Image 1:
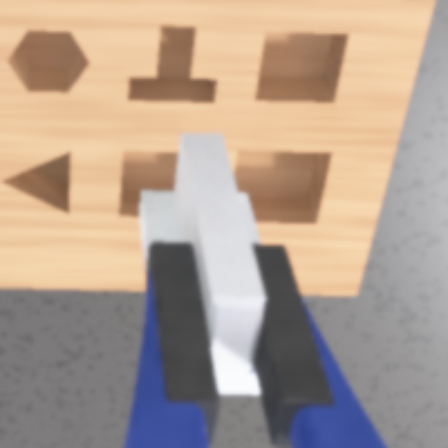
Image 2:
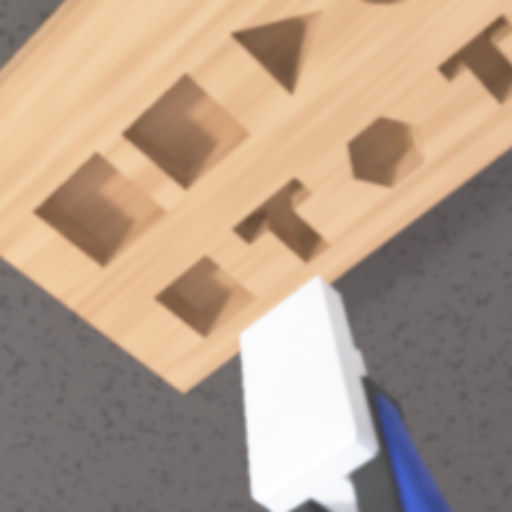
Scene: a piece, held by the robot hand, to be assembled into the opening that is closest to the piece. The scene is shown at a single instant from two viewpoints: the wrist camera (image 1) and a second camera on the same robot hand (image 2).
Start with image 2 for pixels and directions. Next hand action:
It's lined up and straight, so slide it straight in.
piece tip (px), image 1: (195, 173)
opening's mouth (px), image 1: (174, 65)
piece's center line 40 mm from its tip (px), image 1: (227, 336)
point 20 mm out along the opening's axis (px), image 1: (184, 112)
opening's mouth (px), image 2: (290, 229)
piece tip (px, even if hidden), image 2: (312, 332)
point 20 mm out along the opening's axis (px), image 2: (299, 274)
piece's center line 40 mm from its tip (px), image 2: (343, 486)
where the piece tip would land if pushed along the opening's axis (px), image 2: (291, 229)
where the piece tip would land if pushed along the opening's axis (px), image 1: (173, 64)
